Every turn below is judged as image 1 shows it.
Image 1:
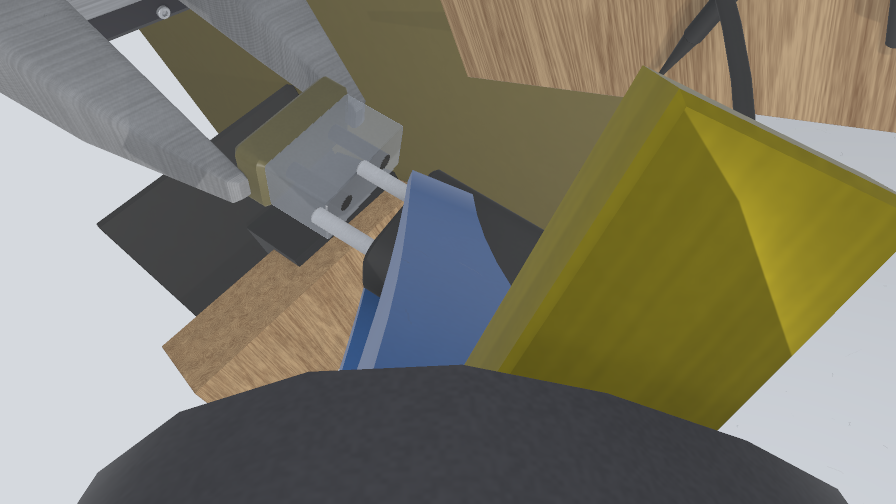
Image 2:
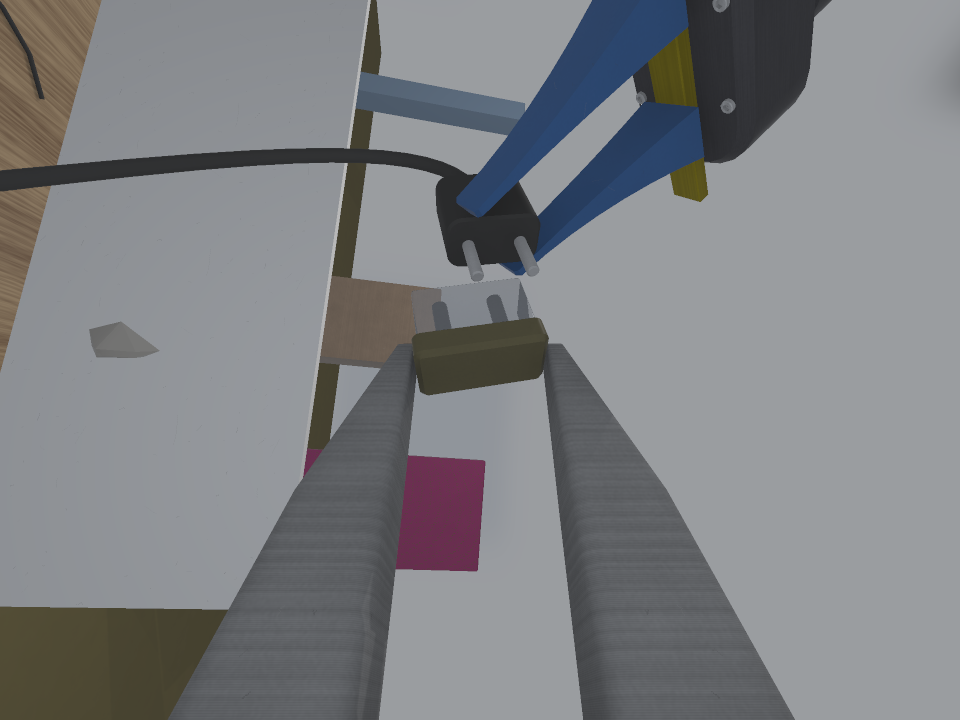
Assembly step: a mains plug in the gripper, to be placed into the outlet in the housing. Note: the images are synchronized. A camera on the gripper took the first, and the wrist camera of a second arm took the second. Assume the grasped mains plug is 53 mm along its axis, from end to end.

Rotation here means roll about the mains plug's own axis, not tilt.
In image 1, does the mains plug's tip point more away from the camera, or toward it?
away
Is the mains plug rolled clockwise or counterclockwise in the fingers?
counterclockwise
